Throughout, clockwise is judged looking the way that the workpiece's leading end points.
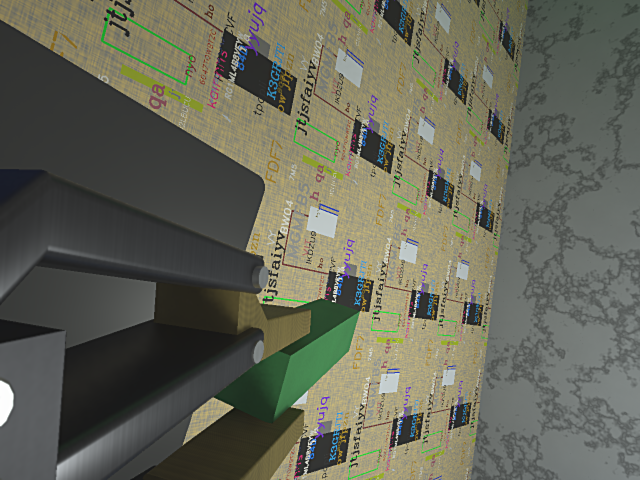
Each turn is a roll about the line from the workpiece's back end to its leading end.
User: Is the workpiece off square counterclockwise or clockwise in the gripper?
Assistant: clockwise
